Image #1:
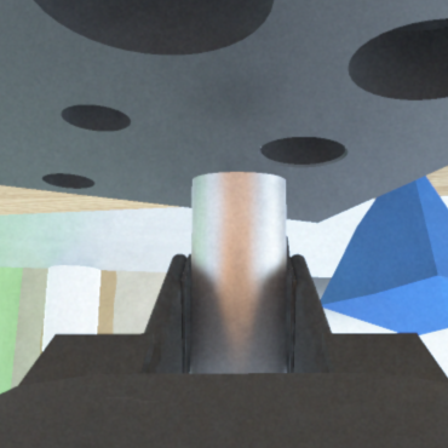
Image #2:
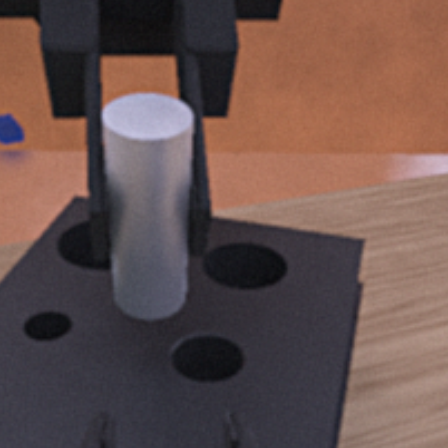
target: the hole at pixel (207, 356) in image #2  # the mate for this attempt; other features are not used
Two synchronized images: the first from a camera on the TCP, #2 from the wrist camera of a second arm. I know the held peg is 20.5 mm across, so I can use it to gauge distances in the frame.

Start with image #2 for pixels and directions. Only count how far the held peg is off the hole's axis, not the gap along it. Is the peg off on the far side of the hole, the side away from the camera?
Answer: Yes

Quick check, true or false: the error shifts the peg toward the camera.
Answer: False

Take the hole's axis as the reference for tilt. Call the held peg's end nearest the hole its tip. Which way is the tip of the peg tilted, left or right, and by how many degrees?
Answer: Left, 2 degrees

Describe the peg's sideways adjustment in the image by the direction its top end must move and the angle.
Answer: Left, 2°

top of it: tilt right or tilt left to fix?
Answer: left

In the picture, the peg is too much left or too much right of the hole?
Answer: Too much left

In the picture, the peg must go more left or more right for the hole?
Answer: More right

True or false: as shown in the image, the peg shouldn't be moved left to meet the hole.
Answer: True

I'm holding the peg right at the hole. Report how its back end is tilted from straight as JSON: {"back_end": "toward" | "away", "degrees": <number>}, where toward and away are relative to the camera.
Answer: {"back_end": "toward", "degrees": 7}

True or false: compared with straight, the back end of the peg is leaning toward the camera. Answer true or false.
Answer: true
